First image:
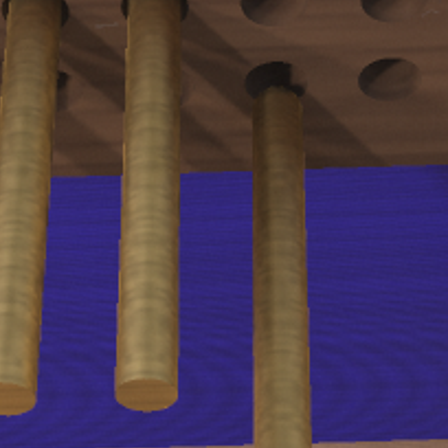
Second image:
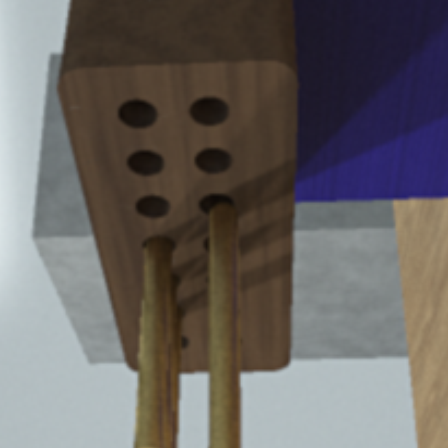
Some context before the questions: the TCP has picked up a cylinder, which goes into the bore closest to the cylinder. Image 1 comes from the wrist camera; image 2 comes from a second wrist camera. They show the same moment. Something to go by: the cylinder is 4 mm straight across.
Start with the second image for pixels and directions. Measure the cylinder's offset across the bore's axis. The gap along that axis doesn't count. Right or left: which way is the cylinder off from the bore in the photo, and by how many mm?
Right, 1.0 mm
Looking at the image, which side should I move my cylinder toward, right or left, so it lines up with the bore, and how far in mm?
Left, 1.0 mm
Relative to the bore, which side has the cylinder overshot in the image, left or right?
Right
